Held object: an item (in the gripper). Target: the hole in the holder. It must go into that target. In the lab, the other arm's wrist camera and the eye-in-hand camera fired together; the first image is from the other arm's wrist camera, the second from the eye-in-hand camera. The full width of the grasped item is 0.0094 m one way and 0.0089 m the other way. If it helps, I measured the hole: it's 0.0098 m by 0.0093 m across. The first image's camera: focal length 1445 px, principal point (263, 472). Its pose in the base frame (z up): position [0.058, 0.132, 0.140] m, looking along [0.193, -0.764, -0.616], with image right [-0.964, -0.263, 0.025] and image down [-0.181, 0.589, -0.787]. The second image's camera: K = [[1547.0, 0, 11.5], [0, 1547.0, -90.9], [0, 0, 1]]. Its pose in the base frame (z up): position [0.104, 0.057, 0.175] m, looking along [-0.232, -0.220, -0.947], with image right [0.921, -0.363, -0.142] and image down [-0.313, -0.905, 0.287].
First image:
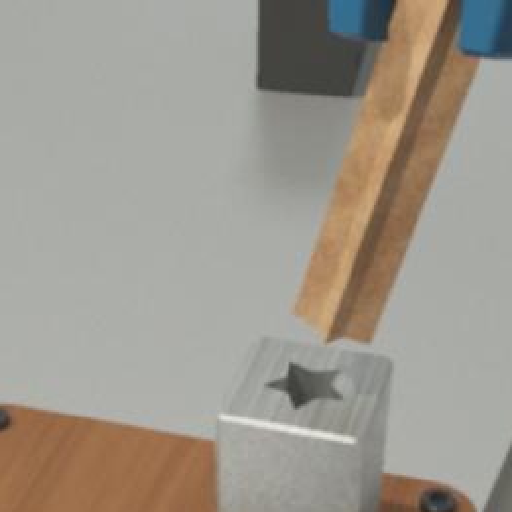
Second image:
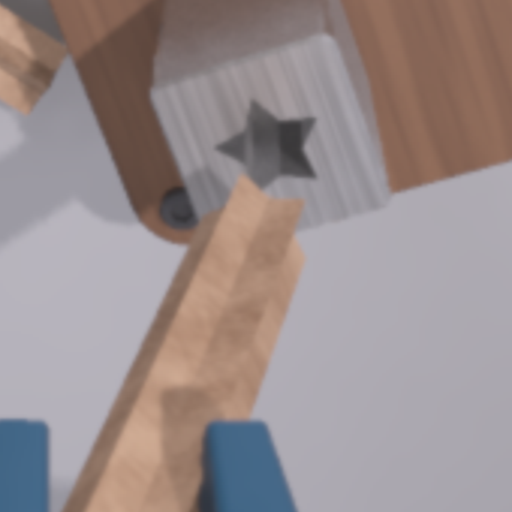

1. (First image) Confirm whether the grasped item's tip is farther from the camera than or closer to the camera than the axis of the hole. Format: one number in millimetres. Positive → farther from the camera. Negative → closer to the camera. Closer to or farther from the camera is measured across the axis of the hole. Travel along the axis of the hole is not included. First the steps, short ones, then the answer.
The first image: leading end at (334, 323), hole at (306, 384)
The second image: leading end at (260, 221), hole at (270, 148)
Let g be the gap along the axis, d the offset away from the first image's camera, and s the offset to the right in the first image
s ≈ 2.7 mm
In the first image it looks 7.1 mm out along the axis: 0.82 g + 0.57 d - 0.01 s = 7.1
In the second image it looks 6.2 mm out along the axis: 0.43 g + 0.79 d + 0.43 s = 6.2
Solving: g = 6.8 mm, d = 2.7 mm
Answer: +2.7
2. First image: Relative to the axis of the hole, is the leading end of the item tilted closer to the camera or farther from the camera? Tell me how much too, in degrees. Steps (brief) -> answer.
If it were straight, the item would be seen about 58° from end-on
It's seen about 56° from end-on
Its rear end leans 58 - 56 = 2° closer to the camera, so its leading end points farther from the camera
Answer: farther, 2 degrees
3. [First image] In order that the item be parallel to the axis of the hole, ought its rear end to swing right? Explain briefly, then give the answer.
Leading end at (334, 323)
30 mm back along its center line: (420, 85)
If it were straight, that would be at (350, 68)
The difference has a component of 70.0 px right
At about 10.03 px/mm, that's 70.0 / 10.03 = 7.0 mm
Its rear end leans asin(7.0 / 30) = 13° that way, so its leading end points left
Answer: no
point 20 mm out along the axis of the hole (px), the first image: (314, 229)
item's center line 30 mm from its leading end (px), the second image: (165, 449)
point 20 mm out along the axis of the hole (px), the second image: (274, 260)
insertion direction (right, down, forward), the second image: [0.14, -0.29, 0.95]
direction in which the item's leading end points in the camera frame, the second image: [0.36, -0.35, 0.87]
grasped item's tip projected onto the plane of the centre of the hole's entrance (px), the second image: (259, 185)
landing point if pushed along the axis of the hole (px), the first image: (331, 373)
